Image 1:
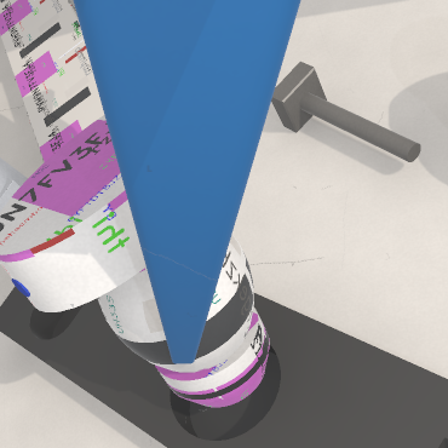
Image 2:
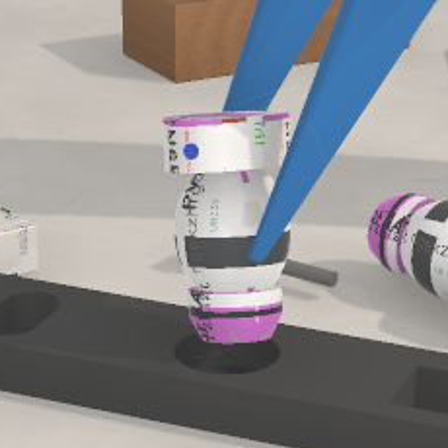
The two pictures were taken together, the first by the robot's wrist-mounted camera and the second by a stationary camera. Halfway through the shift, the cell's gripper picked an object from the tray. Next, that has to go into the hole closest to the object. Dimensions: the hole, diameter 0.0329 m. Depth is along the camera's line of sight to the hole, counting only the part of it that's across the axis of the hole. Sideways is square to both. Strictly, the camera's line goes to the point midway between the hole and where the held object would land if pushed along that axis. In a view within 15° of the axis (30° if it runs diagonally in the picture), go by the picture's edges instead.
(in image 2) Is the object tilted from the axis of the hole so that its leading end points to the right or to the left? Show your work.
Leading end at (237, 337)
50 mm back along its center line: (229, 176)
If it were straight, that would be at (240, 186)
The difference has a component of 10.5 px to the left
At about 3.31 px/mm, that's 10.5 / 3.31 = 3.2 mm
Its back end leans asin(3.2 / 50) = 4° that way, so its leading end points to the right
Final answer: Right
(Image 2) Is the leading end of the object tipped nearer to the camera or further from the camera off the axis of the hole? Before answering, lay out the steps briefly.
If it were straight, the object would be seen about 65° from end-on
It's seen about 81° from end-on
Its back end leans 81 - 65 = 16° further from the camera, so its leading end points nearer to the camera
Final answer: Nearer
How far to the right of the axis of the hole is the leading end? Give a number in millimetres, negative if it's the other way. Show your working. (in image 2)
Leading end at (237, 337), hole at (227, 351)
Gap along the axis ≈ 4.3 mm
Pushed straight in, it lands at (236, 350)
Its miss has a component of 9.6 px to the right
Scale that way ≈ 3.23 px/mm
Offset = 9.6 / 3.23 = 3.0 mm
Final answer: 3.0
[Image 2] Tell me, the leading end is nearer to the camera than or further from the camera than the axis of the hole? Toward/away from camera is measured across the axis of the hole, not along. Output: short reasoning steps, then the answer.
Image 2: leading end at (237, 337), hole at (227, 351)
Image 1: leading end at (227, 375), hole at (223, 383)
Let g be the gap along the axis, d the offset away from image 2's camera, and s the offset to the right in image 2
s ≈ 3.0 mm
In image 2 it looks 4.3 mm out along the axis: 0.91 g + 0.42 d = 4.3
In image 1 it looks -2.3 mm across the axis (down is positive): -0.84 d - 0.54 s = -2.3
Solving: g = 4.4 mm, d = 0.8 mm
Final answer: Further
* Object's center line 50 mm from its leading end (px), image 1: (142, 230)
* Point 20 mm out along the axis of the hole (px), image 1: (190, 352)
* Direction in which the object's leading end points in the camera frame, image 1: [0.42, 0.64, 0.64]
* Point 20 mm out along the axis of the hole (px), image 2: (228, 292)
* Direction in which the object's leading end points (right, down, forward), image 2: [0.04, 0.99, 0.14]
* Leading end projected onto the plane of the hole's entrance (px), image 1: (233, 381)
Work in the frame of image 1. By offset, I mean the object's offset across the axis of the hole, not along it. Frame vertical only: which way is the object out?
Toward the top
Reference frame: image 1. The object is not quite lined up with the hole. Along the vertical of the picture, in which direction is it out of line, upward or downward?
Upward
